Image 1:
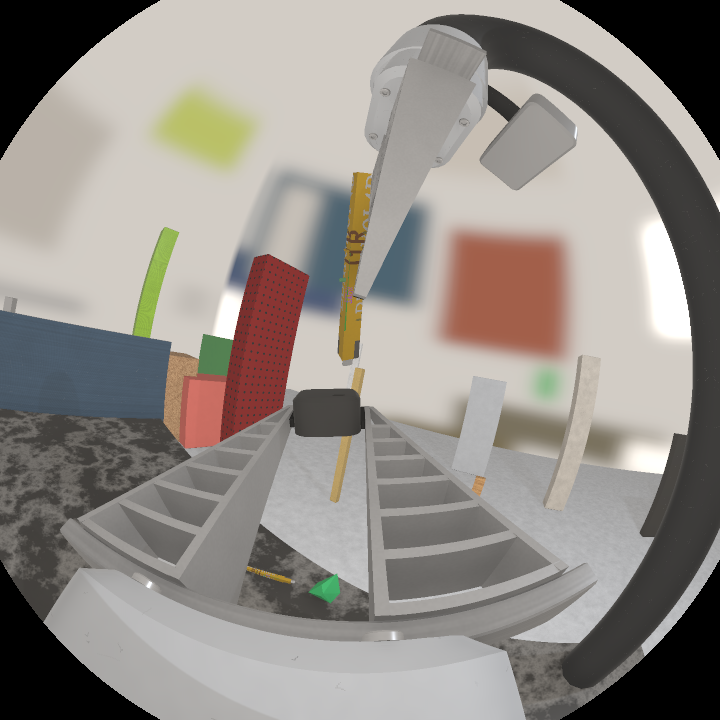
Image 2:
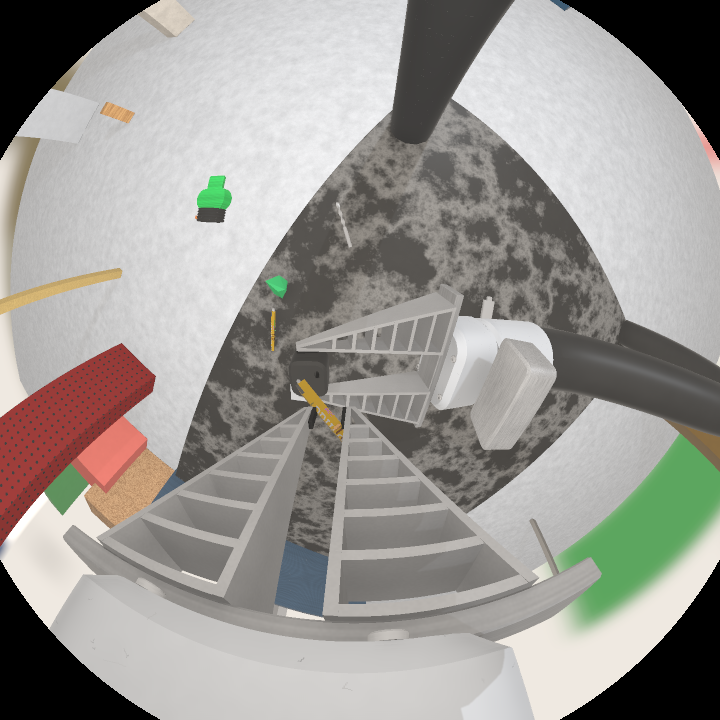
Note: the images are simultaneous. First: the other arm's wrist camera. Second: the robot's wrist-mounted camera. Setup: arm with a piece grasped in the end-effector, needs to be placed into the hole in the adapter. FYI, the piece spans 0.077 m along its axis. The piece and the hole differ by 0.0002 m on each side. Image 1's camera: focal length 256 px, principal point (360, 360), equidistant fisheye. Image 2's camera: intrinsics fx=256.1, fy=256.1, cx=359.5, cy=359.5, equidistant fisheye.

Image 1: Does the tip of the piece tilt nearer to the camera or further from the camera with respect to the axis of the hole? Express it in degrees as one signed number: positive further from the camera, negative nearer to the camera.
34
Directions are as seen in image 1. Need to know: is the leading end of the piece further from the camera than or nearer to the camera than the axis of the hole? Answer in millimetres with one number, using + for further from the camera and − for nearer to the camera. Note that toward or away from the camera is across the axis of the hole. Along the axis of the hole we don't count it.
8.6
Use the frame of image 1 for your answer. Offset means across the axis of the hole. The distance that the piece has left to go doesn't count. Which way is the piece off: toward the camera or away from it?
Away from the camera, 8.6 mm.
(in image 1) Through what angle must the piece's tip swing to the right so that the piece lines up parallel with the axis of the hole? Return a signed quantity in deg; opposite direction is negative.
3
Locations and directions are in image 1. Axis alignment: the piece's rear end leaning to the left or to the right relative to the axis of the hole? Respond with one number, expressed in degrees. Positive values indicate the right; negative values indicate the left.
3
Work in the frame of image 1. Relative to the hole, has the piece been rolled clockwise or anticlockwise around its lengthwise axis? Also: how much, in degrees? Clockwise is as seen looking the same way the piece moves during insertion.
Can't tell exactly from this view: somewhere between 3° clockwise and 28° anticlockwise. A closer look or another angle would help.
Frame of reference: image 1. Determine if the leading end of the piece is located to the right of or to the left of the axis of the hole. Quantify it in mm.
4.0 mm right
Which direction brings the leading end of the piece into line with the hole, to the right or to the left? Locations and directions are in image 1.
left
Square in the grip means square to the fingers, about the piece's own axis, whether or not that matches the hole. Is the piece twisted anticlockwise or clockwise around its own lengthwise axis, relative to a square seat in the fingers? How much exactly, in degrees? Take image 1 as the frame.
Unclear from this view: somewhere between 2° clockwise and 29° anticlockwise. I'd look again from closer, or from another side.
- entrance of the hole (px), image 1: (338, 395)
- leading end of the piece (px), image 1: (347, 364)
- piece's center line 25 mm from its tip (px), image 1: (350, 313)
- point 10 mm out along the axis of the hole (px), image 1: (338, 371)
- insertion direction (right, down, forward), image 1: [0.02, 1.00, 0.06]
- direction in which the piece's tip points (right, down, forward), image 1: [-0.08, 0.79, 0.60]
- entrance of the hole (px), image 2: (317, 375)
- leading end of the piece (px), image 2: (299, 382)
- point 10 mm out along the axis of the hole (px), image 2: (315, 385)
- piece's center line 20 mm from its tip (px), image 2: (314, 401)
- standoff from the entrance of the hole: 12.1 mm
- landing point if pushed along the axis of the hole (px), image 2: (302, 369)
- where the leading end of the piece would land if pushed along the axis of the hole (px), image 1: (347, 391)
